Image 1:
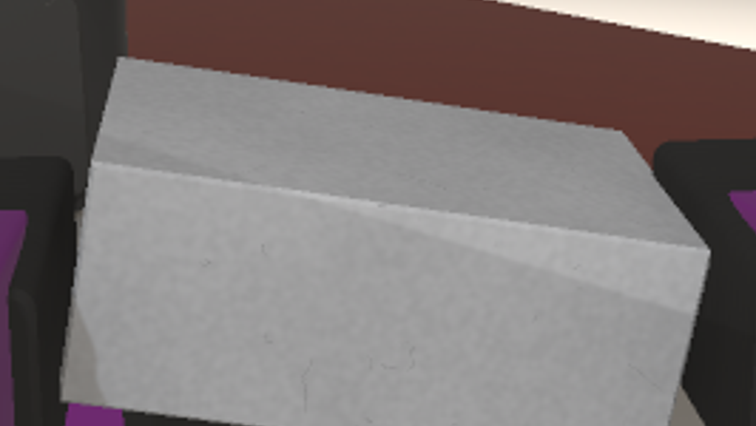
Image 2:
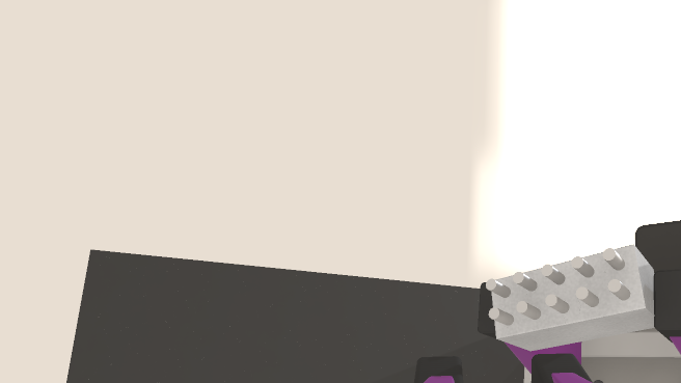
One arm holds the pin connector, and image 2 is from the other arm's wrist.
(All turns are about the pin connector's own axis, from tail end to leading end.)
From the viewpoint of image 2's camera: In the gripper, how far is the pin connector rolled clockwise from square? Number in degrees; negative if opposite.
-10
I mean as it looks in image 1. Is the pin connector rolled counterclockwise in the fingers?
no
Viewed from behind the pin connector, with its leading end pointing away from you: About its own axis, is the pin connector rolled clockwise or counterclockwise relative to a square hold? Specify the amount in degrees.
clockwise, 10°
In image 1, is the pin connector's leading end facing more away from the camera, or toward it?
away
